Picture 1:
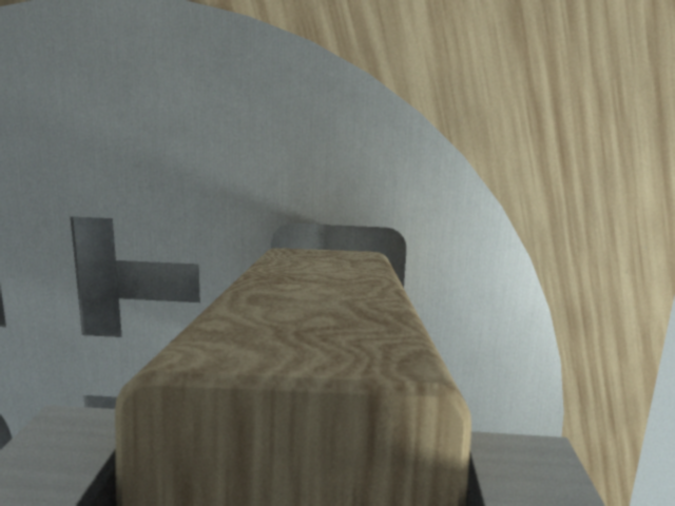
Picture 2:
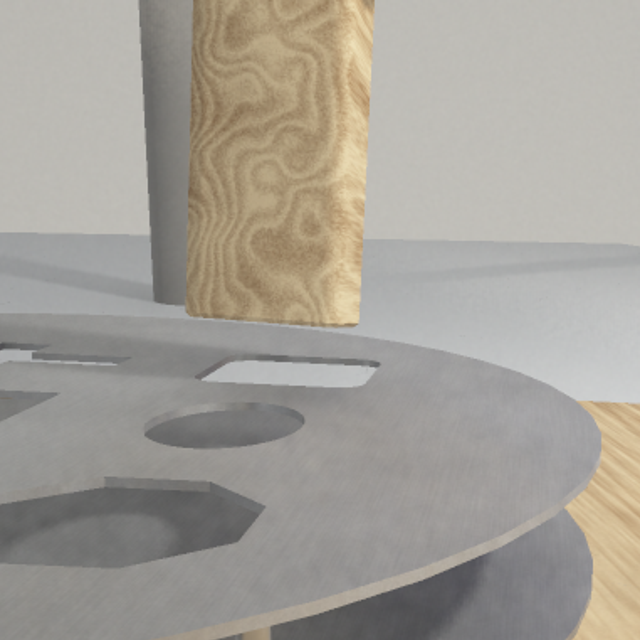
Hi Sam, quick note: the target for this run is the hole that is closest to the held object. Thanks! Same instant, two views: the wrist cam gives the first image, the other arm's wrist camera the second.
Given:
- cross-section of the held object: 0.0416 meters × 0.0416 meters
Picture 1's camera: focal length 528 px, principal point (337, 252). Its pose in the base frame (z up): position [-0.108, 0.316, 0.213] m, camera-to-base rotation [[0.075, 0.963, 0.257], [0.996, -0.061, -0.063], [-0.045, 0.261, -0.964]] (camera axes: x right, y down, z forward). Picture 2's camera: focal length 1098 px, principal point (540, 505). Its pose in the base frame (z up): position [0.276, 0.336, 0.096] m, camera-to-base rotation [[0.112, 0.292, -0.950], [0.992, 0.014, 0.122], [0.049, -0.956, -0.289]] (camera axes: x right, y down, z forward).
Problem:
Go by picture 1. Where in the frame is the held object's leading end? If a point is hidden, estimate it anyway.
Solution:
(323, 312)

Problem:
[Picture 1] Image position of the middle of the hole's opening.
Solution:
(337, 290)

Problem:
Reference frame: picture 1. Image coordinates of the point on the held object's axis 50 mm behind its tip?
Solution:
(315, 365)

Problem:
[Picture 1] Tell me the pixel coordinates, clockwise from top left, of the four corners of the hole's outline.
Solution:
(271, 222), (408, 228), (399, 354), (270, 347)

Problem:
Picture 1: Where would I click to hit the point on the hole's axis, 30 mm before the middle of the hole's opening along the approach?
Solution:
(332, 323)

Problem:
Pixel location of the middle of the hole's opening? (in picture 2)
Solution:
(292, 369)

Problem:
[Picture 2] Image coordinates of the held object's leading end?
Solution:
(276, 322)

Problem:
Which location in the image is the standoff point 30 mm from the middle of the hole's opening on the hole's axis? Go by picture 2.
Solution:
(291, 264)

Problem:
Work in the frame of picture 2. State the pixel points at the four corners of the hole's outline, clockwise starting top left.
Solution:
(187, 380), (233, 353), (384, 360), (360, 388)

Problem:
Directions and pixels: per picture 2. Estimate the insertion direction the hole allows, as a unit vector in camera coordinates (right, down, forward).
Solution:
[-0.05, 0.96, 0.29]

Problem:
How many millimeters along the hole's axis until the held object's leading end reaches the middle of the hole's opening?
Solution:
14.0 mm

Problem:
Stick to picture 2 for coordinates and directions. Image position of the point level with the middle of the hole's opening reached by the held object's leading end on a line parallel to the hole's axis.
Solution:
(277, 370)

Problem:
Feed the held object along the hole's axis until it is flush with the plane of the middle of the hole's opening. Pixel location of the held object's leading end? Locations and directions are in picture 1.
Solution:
(326, 297)

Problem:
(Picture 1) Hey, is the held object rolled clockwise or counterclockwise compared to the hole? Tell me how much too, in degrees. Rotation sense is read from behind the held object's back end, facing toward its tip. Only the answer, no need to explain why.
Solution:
0 degrees

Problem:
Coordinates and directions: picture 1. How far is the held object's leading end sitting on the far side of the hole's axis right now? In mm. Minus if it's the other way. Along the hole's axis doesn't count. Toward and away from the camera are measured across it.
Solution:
3.4

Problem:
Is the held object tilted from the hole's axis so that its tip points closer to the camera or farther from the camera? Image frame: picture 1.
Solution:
farther

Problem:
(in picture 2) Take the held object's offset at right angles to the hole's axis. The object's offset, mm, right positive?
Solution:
-4.2 mm

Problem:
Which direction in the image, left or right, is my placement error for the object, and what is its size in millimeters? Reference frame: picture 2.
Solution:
Left, 4.2 mm
